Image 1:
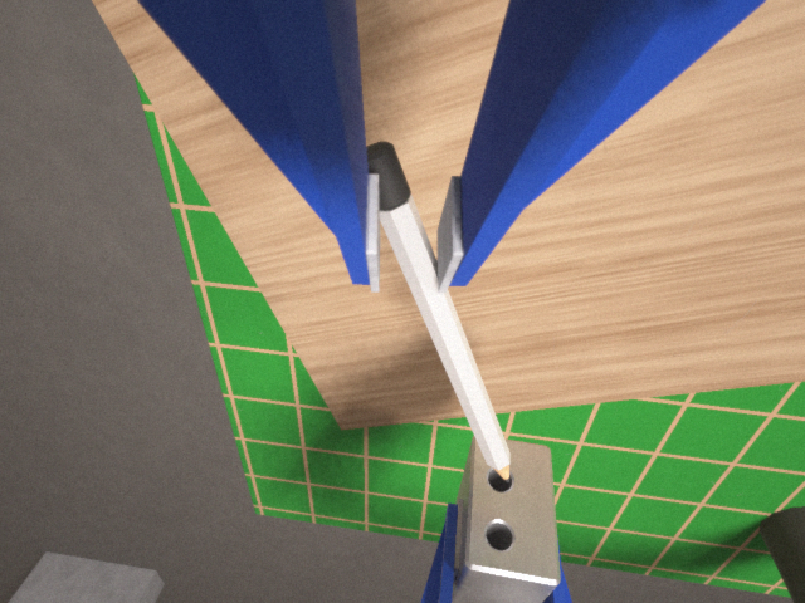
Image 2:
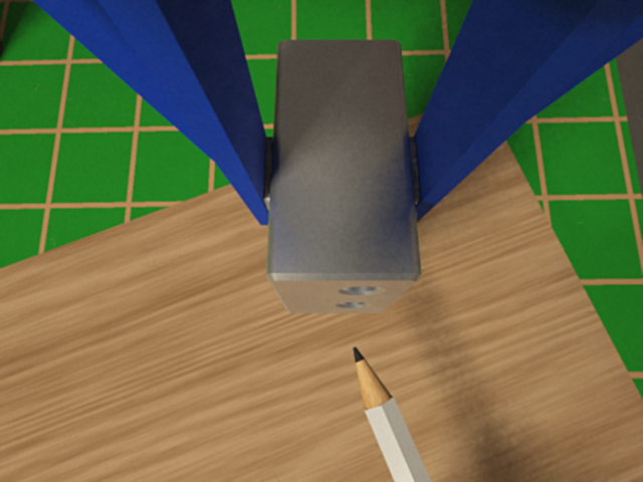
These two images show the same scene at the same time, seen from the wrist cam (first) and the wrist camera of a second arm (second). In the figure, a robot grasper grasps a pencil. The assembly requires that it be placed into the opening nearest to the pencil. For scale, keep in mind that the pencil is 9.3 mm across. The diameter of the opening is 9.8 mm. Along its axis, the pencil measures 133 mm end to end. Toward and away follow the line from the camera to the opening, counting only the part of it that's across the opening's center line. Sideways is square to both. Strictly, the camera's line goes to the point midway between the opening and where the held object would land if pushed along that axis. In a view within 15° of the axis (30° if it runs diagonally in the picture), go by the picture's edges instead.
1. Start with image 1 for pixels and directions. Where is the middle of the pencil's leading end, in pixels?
[507, 481]

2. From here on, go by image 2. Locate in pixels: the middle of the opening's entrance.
[353, 305]

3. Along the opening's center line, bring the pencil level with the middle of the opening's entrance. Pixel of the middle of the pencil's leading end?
[353, 301]

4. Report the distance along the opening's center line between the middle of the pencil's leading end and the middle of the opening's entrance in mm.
12.4 mm

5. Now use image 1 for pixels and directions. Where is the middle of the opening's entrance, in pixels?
[500, 478]

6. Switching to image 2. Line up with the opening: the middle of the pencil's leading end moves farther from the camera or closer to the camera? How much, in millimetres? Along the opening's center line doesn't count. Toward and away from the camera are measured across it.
farther, 6.8 mm

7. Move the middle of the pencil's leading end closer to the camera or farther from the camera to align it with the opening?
farther

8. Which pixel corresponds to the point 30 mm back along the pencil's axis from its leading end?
[403, 461]

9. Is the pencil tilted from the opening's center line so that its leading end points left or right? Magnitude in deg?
left, 23°

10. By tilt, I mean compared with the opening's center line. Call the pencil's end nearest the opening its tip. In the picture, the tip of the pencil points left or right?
left

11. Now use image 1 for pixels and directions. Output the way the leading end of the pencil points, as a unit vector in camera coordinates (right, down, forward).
[0.35, 0.76, 0.55]

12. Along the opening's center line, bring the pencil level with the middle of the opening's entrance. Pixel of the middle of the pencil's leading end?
[502, 495]

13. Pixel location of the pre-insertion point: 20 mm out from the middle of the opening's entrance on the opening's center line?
[509, 454]

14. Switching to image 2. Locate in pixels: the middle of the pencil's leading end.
[354, 347]

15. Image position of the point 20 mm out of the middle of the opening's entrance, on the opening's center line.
[355, 376]

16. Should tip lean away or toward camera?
away

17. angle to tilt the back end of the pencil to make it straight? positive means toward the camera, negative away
+6°

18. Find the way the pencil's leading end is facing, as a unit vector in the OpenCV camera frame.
[-0.39, -0.89, 0.23]
